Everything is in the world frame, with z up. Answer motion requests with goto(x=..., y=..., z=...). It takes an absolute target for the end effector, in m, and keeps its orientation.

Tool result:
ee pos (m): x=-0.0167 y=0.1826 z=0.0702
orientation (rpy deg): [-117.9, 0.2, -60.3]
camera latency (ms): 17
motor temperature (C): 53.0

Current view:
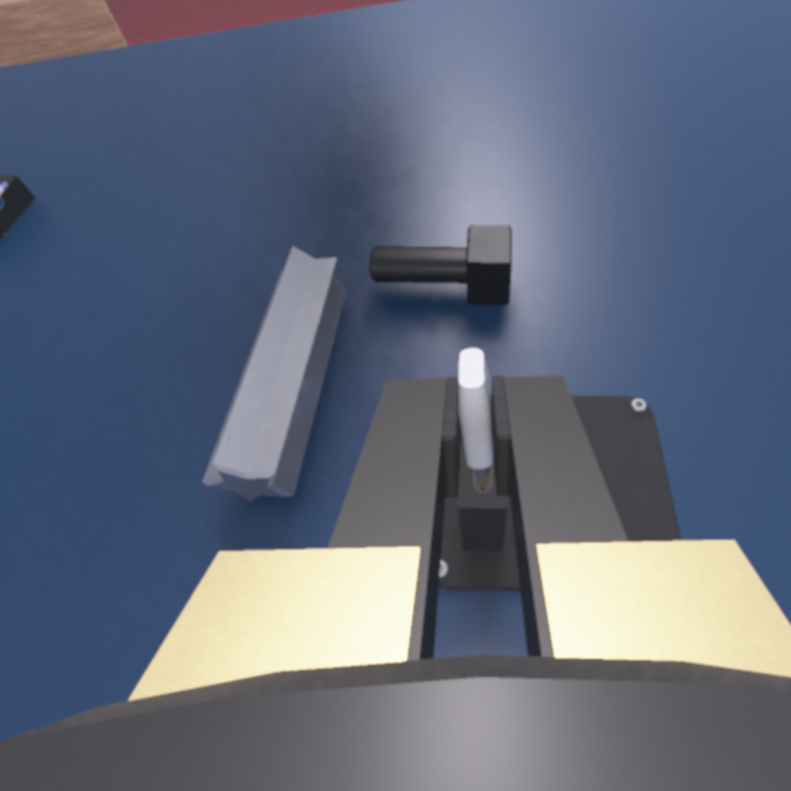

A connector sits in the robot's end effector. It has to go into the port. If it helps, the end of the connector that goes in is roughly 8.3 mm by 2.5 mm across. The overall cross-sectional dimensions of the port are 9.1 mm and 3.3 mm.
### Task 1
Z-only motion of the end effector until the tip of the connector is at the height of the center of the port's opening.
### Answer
goto(x=-0.0167, y=0.1826, z=0.0531)

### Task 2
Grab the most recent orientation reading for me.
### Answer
[-117.9, 0.2, -60.3]
